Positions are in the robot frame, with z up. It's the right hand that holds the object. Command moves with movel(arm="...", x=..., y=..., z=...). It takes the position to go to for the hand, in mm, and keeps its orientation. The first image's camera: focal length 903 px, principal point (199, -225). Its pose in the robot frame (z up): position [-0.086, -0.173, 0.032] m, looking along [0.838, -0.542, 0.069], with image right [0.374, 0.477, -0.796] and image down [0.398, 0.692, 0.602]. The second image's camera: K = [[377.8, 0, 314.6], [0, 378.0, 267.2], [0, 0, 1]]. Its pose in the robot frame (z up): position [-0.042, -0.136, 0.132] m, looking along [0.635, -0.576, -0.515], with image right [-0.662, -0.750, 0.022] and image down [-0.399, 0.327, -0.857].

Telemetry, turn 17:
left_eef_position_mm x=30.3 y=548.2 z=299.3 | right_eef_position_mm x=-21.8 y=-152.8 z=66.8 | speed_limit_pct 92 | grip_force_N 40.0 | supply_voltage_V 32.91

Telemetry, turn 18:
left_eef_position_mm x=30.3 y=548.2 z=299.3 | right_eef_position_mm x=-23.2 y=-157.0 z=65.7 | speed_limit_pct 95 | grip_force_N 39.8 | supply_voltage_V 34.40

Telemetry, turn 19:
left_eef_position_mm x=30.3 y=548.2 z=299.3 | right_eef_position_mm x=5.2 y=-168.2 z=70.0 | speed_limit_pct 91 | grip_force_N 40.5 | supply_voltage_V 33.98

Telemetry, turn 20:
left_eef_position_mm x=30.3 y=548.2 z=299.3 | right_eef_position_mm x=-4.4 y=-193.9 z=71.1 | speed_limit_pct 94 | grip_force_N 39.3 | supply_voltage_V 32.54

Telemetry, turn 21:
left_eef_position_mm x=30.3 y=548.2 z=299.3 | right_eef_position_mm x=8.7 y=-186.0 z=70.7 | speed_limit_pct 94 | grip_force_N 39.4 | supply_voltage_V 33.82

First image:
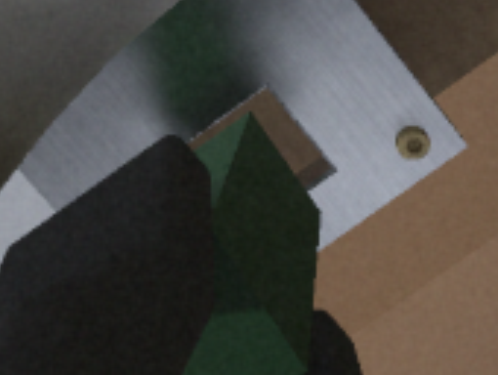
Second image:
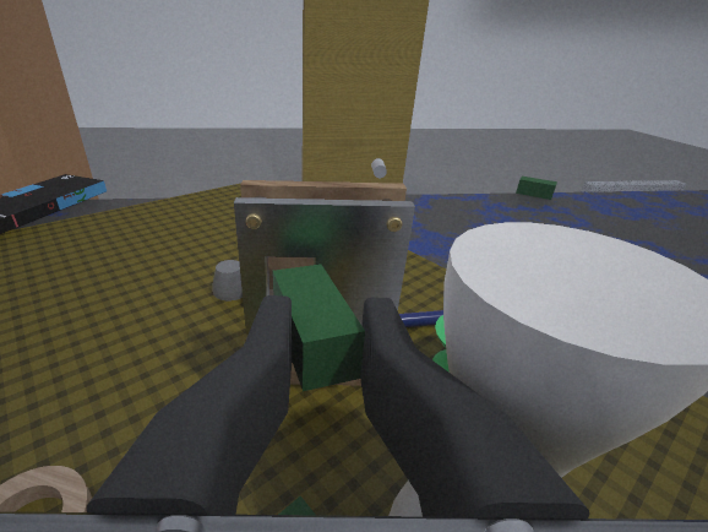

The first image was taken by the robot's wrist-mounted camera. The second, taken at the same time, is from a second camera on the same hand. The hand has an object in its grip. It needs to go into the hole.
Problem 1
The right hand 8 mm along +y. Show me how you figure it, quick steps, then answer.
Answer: Now at x=8.7 y=-186.0 z=70.7
Move by x=0.0 y=8.0 z=0.0
x: 8.7 + 0.0 = 8.7
y: -186.0 + 8.0 = -178.0
z: 70.7 + 0.0 = 70.7
Answer: movel(arm="right", x=8.7, y=-178.0, z=70.7)
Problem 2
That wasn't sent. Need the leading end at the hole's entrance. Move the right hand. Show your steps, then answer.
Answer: Now at x=8.7 y=-186.0 z=70.7
Move by x=8.0 y=-3.6 z=-1.7
x: 8.7 + 8.0 = 16.7
y: -186.0 - 3.6 = -189.6
z: 70.7 - 1.7 = 69.0
Answer: movel(arm="right", x=16.7, y=-189.6, z=69.0)
